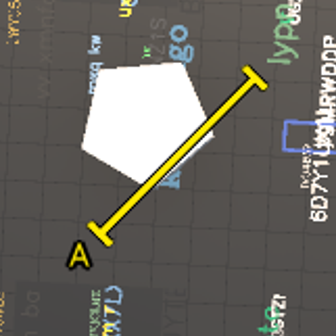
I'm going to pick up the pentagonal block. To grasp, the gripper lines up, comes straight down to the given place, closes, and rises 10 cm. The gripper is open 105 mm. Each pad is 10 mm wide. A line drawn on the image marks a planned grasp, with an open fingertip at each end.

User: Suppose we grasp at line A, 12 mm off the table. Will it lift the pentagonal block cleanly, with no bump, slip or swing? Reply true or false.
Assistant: true
